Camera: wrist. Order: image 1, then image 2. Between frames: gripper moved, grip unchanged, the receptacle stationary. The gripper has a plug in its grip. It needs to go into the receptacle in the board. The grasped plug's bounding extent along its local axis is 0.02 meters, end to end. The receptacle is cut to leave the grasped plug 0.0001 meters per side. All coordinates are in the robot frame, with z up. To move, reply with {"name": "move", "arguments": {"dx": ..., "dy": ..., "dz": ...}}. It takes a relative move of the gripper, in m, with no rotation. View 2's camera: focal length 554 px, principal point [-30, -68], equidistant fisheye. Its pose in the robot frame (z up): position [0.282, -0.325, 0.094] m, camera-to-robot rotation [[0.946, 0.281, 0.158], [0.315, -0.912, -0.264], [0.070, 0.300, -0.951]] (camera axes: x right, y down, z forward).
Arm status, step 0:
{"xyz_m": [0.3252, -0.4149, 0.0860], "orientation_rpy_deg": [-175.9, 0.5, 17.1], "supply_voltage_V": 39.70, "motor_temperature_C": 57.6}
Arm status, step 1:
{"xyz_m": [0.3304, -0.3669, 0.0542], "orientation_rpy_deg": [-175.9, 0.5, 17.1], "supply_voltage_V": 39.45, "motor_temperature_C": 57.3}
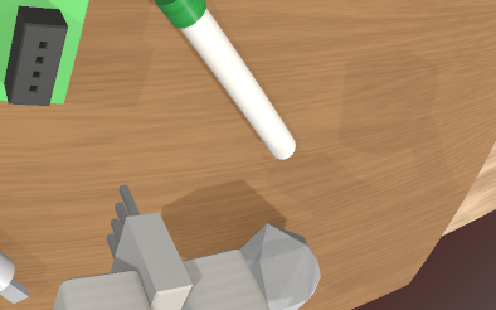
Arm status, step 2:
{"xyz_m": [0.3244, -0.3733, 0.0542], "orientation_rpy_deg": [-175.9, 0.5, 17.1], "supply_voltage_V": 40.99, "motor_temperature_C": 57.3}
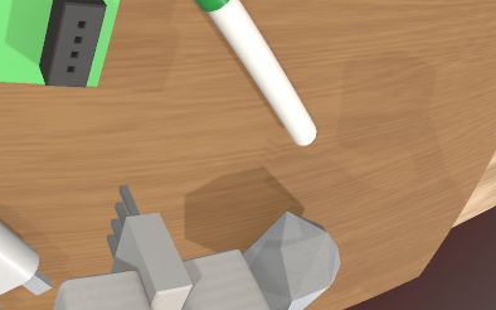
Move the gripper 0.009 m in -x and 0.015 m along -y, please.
{"name": "move", "arguments": {"dx": -0.0090, "dy": -0.0150, "dz": 0.0000}}
